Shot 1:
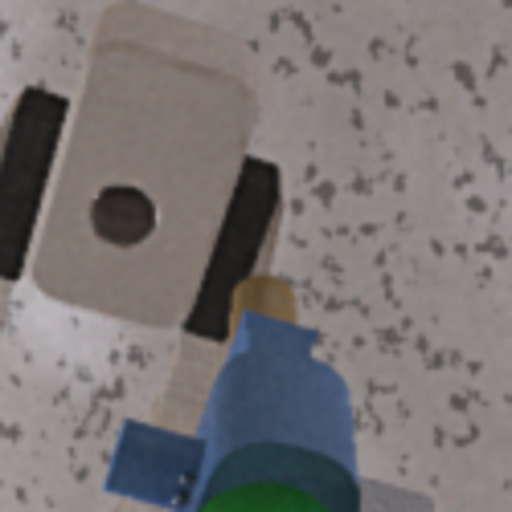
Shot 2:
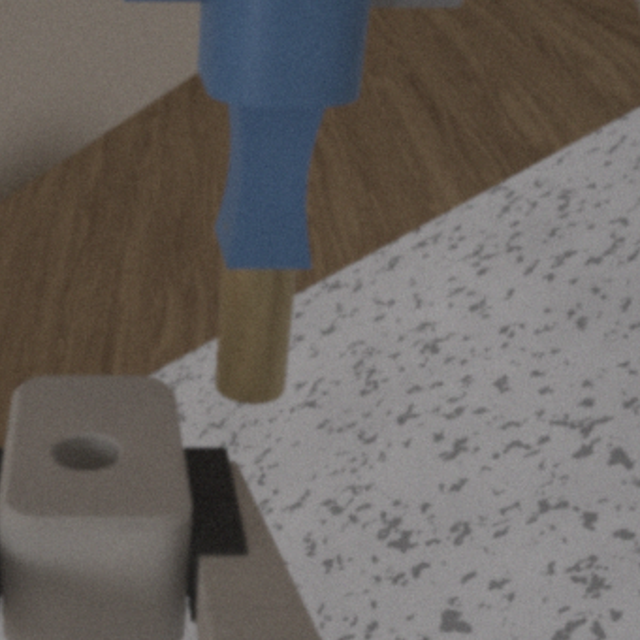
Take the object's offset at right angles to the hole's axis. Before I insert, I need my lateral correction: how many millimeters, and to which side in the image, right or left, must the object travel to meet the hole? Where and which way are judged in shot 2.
20.6 mm, left
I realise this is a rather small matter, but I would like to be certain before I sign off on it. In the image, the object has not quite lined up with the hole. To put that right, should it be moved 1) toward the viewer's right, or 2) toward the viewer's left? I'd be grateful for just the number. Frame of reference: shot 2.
2
